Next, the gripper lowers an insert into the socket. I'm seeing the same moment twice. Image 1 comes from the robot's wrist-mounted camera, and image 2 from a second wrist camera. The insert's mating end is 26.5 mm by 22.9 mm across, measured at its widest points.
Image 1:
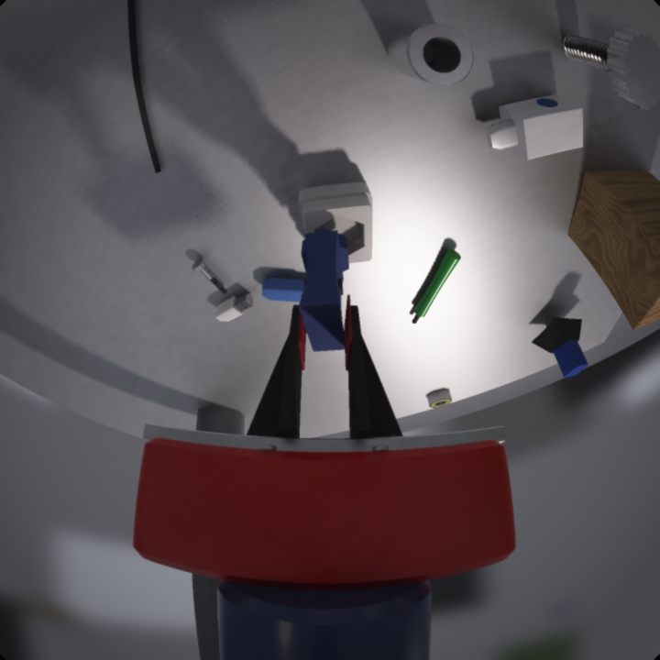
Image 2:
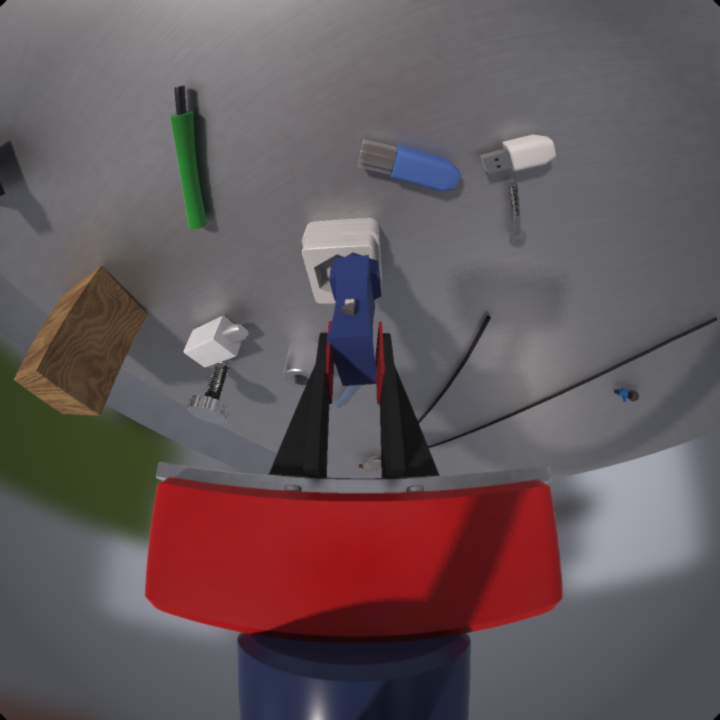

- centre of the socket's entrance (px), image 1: (340, 238)
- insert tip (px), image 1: (325, 246)
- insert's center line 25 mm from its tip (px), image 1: (325, 279)
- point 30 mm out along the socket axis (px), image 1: (346, 277)
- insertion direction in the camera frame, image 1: [-0.07, -0.82, 0.57]
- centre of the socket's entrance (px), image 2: (341, 277)
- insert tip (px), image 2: (356, 272)
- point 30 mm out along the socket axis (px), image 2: (334, 321)
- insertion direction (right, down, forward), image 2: [0.07, -0.83, 0.55]
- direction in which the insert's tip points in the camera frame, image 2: [0.00, -0.83, 0.56]
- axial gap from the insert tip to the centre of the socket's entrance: 1.0 mm
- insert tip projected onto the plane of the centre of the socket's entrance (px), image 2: (356, 271)
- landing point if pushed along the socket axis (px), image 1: (325, 245)

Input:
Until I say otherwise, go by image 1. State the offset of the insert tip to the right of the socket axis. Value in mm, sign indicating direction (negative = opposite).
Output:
-8.0

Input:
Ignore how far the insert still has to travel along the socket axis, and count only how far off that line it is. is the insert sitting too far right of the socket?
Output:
no

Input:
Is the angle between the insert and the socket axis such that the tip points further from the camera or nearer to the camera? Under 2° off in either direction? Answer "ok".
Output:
ok

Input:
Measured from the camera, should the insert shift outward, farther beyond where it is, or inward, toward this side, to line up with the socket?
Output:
Inward

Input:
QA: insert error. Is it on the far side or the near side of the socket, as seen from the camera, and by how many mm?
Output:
Far side, 3.7 mm

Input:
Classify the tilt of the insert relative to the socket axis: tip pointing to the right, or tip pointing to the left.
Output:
right

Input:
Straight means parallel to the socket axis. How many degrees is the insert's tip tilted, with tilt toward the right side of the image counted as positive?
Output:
4°

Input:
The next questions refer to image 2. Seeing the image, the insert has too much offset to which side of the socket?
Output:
The right

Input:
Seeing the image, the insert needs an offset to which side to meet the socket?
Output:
The left
